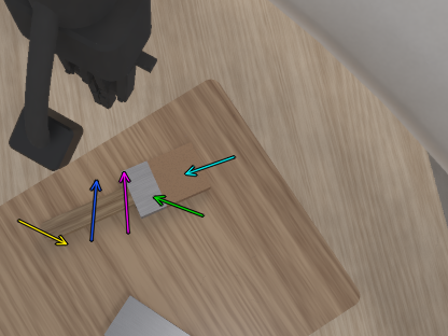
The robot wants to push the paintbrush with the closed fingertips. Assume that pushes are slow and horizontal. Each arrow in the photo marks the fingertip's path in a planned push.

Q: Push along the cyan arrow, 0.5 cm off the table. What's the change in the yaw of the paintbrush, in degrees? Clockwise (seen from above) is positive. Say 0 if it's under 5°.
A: 0

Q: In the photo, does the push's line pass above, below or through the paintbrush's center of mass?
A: Through it

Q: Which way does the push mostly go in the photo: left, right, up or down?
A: left

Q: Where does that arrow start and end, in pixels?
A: From [233, 157] to [186, 173]
